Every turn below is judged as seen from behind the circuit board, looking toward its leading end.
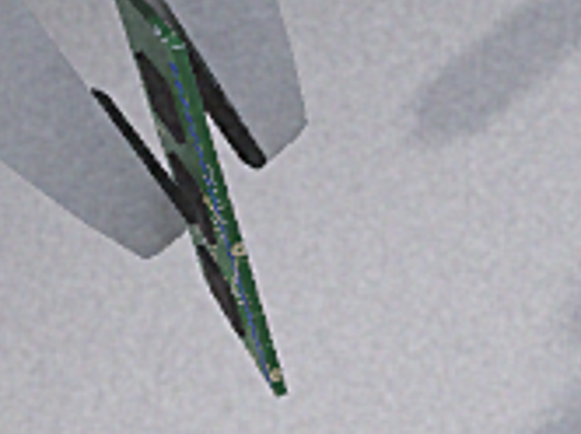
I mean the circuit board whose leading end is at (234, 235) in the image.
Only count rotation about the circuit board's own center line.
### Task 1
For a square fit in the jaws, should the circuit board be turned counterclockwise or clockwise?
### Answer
Clockwise
